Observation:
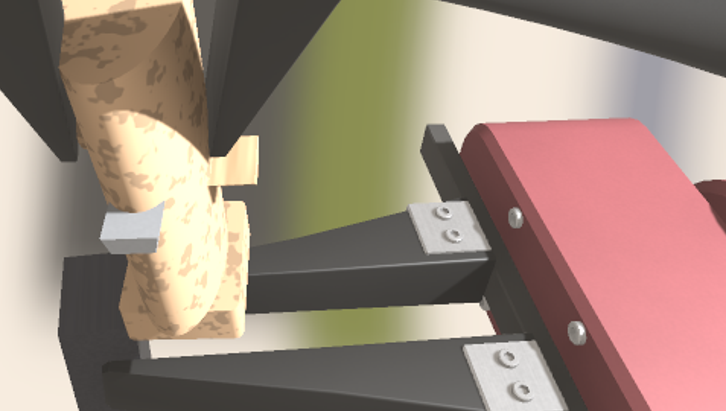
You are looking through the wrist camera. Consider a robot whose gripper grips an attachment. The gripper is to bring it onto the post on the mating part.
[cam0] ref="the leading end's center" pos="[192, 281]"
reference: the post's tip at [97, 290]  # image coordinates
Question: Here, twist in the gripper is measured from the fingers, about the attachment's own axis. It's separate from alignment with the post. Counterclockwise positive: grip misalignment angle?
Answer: -10°

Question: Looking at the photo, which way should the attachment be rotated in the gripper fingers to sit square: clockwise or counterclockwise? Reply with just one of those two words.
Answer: counterclockwise

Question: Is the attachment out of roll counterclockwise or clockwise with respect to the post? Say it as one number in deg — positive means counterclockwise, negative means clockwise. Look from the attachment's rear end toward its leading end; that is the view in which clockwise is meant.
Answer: -10

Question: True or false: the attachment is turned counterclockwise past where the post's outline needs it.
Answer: False

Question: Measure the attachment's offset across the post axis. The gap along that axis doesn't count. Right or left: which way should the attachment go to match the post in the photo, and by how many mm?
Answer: Left, 20 mm

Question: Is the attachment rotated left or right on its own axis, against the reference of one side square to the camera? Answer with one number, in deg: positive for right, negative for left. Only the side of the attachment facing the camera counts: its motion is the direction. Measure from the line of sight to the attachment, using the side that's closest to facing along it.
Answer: -17

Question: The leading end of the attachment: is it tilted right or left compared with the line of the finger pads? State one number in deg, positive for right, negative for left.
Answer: +10

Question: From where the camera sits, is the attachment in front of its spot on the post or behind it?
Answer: in front

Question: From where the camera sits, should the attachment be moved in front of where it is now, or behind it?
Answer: behind

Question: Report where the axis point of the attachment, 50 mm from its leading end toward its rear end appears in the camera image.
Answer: [144, 83]

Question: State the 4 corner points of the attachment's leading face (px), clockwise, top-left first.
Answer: [148, 232], [250, 229], [243, 339], [127, 341]

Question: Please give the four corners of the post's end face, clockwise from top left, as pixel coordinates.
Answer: [63, 257], [134, 250], [134, 327], [57, 335]

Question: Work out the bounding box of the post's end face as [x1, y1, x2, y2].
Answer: [57, 250, 134, 335]

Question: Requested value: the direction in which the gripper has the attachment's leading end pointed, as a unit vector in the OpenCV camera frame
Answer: [0.13, 0.77, 0.63]

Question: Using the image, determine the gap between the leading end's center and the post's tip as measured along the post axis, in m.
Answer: 0.009 m

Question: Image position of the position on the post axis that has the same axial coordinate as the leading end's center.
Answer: [91, 261]

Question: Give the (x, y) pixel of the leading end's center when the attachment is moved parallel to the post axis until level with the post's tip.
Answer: [195, 311]

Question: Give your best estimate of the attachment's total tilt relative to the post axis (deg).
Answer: 5 degrees
